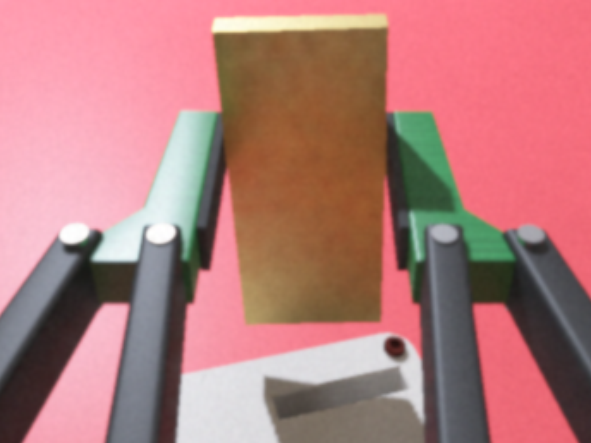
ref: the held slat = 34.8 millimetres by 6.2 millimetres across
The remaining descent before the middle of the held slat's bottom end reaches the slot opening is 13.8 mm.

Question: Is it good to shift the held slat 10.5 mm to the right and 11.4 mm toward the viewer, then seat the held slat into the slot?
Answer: No. Tilt the held slat's top 8° to the right and 2° toward the viewer, pivoting on its tip. Turn it 18° anticlockwise, as seen from its top. Then make that move, and guide it straight in.

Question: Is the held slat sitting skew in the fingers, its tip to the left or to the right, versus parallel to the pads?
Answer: Right
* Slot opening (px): (341, 392)
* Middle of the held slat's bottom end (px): (313, 315)
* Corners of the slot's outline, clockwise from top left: (271, 395), (399, 367), (409, 388), (279, 418)
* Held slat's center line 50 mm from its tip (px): (306, 156)
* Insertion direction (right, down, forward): [-0.10, 0.80, 0.60]
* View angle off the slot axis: 35°
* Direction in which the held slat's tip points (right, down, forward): [0.03, 0.83, 0.55]
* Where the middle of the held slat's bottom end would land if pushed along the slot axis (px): (308, 349)
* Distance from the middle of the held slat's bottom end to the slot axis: 15.5 mm
